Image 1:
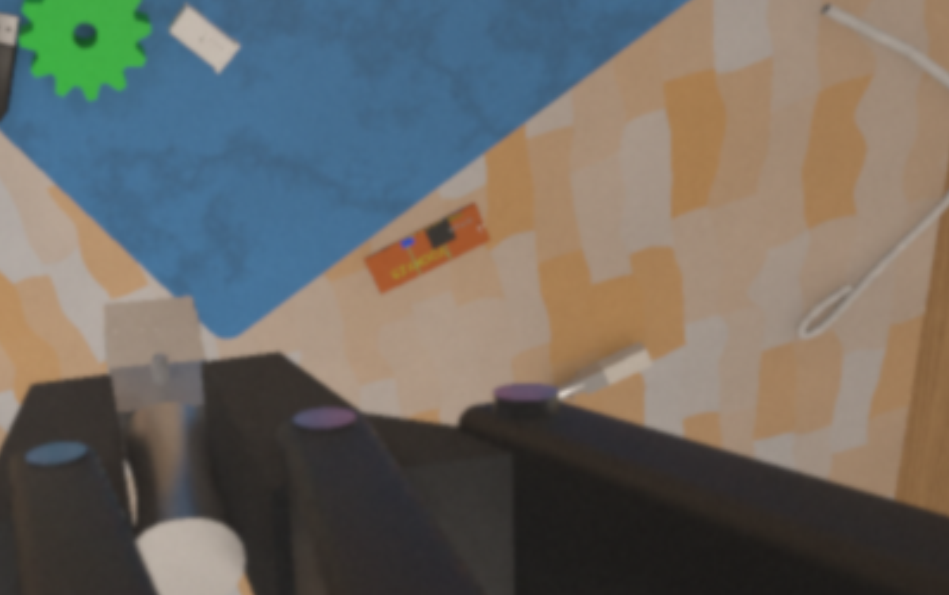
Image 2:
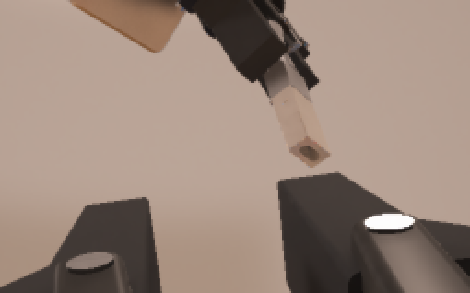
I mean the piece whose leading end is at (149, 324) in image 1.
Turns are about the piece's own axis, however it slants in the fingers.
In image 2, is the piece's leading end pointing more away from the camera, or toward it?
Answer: Toward
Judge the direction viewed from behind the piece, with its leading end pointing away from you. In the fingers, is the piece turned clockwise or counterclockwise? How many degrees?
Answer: Clockwise, 2 degrees
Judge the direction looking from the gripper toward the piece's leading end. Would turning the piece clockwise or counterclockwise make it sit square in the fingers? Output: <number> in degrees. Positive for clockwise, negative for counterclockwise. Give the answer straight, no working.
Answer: -2
